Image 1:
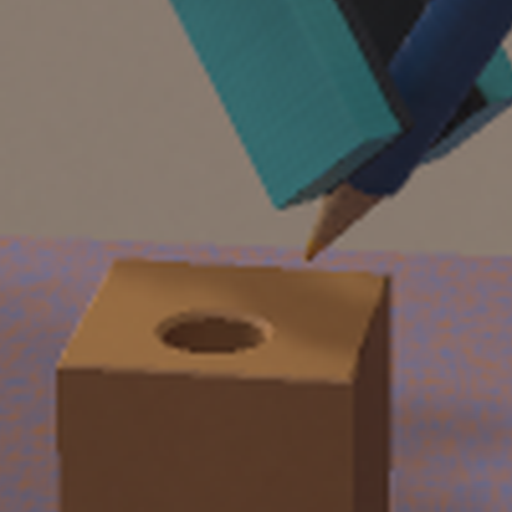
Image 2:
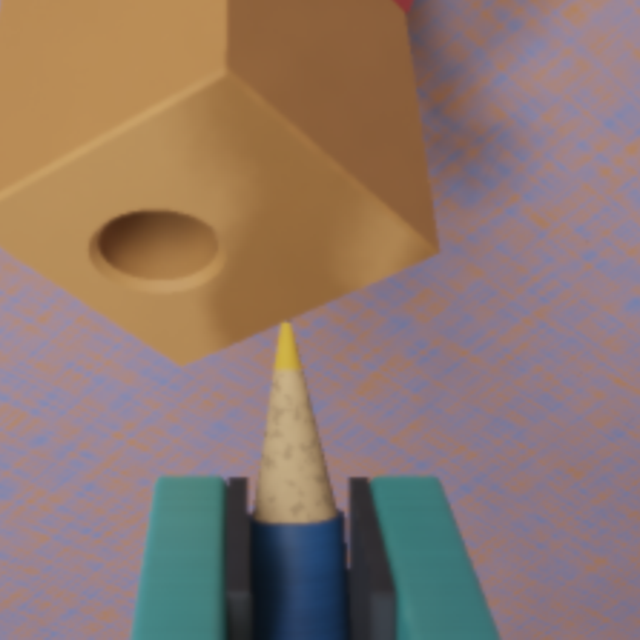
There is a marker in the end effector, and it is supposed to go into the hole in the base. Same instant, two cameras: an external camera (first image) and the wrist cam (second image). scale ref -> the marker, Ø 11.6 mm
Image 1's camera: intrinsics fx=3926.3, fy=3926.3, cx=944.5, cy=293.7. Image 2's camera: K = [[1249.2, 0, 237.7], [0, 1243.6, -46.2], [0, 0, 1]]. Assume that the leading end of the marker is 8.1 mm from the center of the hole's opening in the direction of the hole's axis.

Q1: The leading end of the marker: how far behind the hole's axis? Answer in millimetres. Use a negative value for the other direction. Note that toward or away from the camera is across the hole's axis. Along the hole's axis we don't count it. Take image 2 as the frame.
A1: 3
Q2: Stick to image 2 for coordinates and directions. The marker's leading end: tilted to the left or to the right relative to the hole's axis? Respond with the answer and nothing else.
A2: Left
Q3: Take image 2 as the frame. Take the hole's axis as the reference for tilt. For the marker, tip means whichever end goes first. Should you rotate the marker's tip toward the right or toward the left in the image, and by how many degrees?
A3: Toward the right, 3°
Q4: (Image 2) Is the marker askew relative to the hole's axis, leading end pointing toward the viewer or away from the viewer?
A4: Toward
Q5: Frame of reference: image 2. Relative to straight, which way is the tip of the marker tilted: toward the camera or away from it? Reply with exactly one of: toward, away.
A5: toward
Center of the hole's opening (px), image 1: (213, 330)
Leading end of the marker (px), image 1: (306, 258)
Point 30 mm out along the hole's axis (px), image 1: (211, 140)
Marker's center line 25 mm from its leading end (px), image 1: (378, 152)
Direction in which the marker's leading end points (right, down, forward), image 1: [-0.52, 0.61, 0.60]
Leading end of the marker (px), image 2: (286, 322)
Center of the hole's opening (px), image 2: (157, 252)
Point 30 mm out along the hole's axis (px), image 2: (143, 487)
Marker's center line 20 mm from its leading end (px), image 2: (294, 499)
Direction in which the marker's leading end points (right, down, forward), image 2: [-0.04, -0.97, 0.25]
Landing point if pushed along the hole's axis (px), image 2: (284, 266)
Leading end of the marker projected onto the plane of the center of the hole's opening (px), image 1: (306, 308)
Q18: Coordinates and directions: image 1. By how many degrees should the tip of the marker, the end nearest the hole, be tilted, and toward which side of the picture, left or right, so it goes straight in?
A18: 24° to the right
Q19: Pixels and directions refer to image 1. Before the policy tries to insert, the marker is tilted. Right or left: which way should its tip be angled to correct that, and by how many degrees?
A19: Right, 24 degrees
